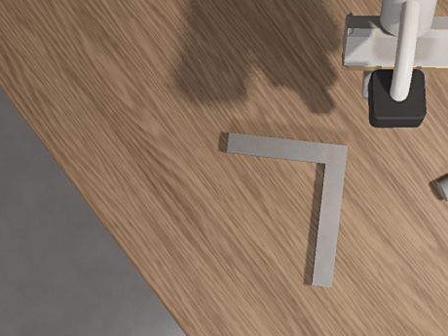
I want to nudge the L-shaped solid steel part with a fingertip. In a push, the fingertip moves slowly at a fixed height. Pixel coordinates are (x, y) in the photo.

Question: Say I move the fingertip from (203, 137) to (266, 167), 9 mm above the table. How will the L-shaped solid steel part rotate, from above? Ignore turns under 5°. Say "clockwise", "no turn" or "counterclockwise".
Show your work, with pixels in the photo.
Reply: In the photo, it goes mostly right.
The center of mass is at (307, 187).
The push's line passes through the center of mass.
Pushing right, through the center of mass, slides it with almost no turn.
Answer: no turn
